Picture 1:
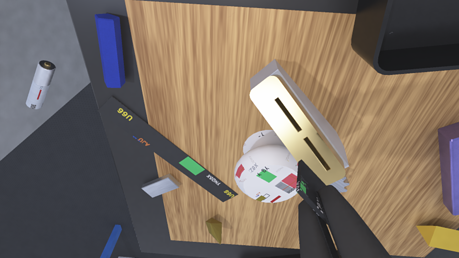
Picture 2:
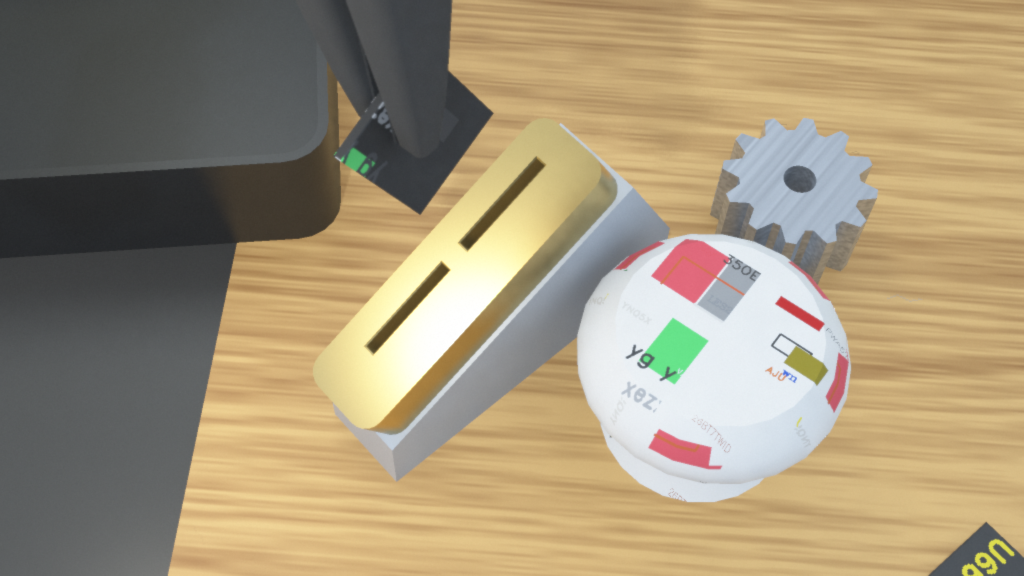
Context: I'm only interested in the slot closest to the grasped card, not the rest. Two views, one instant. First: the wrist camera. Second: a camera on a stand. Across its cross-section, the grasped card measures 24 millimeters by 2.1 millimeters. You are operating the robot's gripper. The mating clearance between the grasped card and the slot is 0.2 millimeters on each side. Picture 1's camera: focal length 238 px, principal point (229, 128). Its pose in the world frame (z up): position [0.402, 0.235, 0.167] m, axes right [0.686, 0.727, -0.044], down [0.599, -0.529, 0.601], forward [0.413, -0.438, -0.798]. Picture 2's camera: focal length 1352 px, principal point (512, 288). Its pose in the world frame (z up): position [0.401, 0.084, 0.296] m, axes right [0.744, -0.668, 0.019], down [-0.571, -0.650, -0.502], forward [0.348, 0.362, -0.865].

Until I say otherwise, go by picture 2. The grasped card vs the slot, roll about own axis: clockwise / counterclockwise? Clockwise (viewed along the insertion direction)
Counterclockwise
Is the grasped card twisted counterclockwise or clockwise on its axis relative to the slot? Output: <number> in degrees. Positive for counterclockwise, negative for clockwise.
+7
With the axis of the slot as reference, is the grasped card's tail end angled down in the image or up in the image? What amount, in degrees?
Up, 3°
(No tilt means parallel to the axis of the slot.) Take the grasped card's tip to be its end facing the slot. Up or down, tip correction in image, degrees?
Up 3°
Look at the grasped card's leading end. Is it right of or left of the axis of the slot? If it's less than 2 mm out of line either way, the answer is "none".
none
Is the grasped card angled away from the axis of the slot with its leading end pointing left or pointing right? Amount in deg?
Right, 3°
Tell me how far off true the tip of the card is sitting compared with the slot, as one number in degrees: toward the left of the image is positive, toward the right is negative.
-3°
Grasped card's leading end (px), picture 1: (316, 177)
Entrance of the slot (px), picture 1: (317, 154)
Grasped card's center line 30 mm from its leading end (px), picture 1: (319, 210)
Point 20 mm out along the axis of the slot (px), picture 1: (316, 167)
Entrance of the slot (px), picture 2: (501, 204)
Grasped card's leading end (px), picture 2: (453, 161)
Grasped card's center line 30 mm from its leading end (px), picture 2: (383, 105)
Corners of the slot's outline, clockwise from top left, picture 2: (536, 157), (544, 165), (467, 250), (459, 242)
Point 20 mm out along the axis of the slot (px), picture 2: (469, 179)
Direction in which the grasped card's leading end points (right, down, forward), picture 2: [0.36, 0.24, 0.90]
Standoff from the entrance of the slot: 30.6 mm
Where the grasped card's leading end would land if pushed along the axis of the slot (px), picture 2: (505, 201)
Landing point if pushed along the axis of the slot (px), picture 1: (317, 155)
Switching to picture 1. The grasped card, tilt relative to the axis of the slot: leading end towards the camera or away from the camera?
Away
